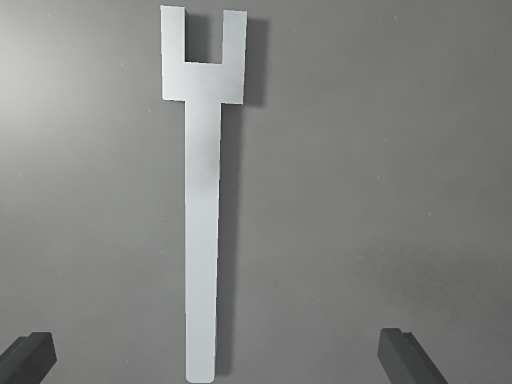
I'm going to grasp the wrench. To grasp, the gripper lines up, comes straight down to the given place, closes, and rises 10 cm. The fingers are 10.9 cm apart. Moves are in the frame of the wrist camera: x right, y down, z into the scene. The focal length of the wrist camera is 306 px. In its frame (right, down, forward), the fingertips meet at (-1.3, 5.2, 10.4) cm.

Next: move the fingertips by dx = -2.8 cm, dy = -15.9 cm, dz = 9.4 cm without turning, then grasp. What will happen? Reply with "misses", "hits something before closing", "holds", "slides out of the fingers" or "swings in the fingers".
swings in the fingers

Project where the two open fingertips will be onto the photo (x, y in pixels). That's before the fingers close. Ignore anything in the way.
(108, 24) and (277, 26)

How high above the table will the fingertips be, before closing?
1.0 cm

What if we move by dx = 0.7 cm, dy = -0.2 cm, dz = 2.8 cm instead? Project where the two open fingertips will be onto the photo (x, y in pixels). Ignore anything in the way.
(115, 308) and (368, 306)

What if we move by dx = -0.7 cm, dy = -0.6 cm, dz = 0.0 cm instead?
(32, 327) and (356, 323)

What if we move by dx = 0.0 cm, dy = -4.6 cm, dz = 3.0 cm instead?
(100, 205) and (351, 204)
